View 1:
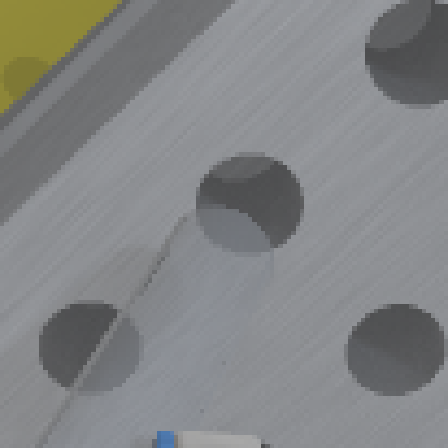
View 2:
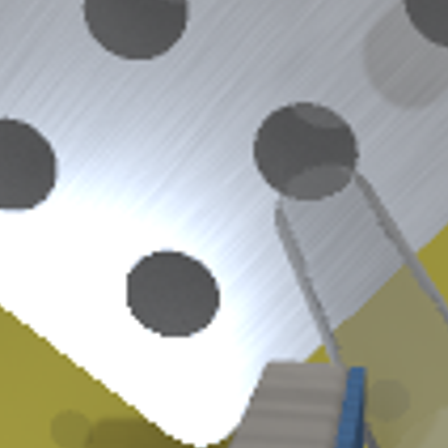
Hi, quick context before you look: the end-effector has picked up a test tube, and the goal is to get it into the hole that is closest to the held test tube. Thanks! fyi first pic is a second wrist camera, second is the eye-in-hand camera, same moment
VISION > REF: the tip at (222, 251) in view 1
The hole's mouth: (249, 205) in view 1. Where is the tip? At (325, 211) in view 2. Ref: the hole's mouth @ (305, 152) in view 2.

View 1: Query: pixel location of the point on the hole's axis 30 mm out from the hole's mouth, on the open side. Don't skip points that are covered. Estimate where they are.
(272, 309)
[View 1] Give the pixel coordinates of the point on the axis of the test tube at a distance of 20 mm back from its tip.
(176, 336)
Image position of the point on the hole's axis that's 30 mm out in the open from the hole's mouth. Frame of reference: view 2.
(271, 255)
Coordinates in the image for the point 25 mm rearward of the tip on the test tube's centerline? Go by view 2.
(369, 296)
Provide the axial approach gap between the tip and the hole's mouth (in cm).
1.7
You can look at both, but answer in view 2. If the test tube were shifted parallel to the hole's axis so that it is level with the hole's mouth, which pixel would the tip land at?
(340, 158)
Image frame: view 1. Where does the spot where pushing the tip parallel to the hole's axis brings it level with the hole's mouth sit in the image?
(214, 198)
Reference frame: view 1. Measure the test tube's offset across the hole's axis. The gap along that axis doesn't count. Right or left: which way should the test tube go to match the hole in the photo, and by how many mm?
Right, 4 mm
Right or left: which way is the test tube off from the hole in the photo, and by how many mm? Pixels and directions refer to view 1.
Left, 4 mm
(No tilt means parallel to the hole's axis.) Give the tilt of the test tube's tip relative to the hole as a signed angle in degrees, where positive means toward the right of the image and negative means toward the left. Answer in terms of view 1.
+17°
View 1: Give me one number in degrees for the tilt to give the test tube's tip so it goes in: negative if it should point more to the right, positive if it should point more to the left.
+17°
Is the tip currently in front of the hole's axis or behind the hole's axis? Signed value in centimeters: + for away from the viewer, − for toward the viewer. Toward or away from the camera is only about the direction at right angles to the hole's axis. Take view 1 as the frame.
-0.2
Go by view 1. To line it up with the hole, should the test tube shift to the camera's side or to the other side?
the other side
